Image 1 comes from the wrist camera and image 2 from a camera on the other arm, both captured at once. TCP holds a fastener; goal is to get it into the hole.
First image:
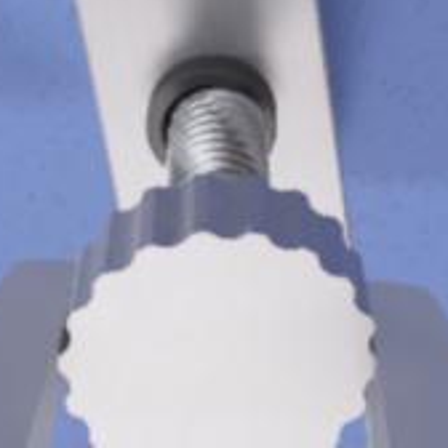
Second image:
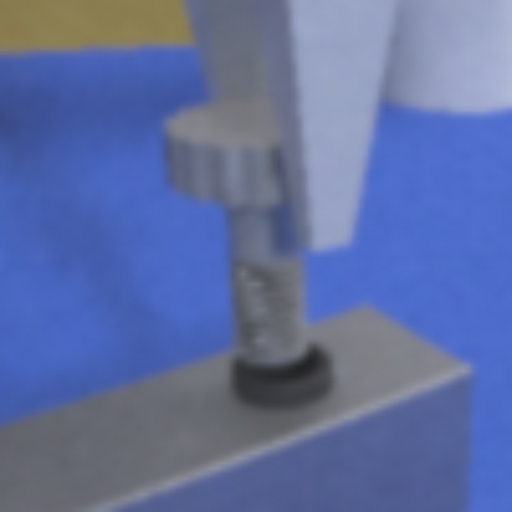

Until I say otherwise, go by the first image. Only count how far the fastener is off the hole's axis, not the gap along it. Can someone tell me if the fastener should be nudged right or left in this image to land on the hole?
It should be nudged left.

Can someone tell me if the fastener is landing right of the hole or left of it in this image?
It's landing right of it.
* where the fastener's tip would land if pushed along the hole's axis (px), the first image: (218, 119)
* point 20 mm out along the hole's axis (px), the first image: (204, 232)
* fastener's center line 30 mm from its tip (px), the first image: (219, 308)

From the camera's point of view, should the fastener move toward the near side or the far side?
Toward the far side.

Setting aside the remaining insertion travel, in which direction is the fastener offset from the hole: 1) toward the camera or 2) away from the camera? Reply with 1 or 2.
1

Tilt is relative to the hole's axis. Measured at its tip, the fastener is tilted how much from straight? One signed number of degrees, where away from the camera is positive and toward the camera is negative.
-2°

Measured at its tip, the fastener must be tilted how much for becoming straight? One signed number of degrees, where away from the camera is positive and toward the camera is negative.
+2°
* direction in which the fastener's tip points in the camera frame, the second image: [0.04, 0.94, 0.33]
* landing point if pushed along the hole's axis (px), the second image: (270, 361)
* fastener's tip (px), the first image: (217, 129)
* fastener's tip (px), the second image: (270, 348)
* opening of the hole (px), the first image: (211, 130)
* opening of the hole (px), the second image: (281, 361)
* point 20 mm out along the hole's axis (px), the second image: (275, 246)
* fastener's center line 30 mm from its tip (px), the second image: (262, 167)
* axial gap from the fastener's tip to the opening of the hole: 0.0023 m

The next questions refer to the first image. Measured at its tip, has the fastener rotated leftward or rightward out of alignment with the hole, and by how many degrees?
Leftward, 2°

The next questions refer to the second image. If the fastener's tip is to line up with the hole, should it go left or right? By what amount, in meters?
right, 0.0017 m

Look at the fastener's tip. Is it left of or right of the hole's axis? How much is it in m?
left, 0.0017 m
